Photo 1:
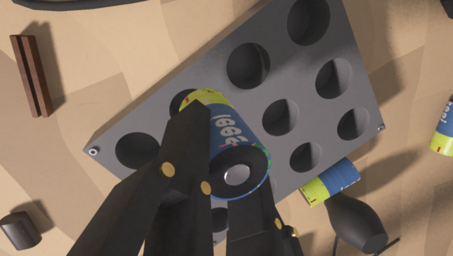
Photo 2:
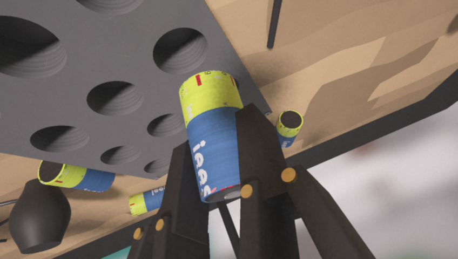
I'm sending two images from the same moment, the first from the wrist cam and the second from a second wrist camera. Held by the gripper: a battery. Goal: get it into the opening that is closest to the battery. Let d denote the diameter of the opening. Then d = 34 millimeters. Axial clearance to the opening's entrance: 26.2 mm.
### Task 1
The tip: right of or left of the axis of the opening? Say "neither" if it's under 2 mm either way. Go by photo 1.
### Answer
right

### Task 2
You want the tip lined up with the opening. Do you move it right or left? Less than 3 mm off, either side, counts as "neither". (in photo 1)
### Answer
left
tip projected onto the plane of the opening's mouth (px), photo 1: (199, 100)

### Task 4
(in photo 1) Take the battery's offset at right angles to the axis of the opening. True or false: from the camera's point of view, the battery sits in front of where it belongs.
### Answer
True

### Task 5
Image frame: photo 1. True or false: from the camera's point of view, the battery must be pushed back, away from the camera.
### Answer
True
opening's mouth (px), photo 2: (181, 53)
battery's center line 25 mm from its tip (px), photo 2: (217, 126)
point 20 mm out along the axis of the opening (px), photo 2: (191, 76)
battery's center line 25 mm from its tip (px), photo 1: (214, 131)
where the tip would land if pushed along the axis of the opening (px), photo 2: (193, 59)
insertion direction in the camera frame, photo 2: [-0.36, -0.82, 0.45]
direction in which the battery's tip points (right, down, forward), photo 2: [-0.25, -0.88, 0.41]
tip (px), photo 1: (204, 112)
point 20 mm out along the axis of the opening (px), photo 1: (194, 120)

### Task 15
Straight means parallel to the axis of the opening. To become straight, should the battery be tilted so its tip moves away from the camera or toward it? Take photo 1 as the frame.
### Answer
It should be tilted so its tip moves away from the camera.
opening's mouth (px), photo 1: (192, 110)
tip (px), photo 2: (207, 89)

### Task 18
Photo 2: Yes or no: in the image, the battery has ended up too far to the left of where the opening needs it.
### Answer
No

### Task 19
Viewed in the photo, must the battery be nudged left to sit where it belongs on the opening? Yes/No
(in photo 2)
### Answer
Yes
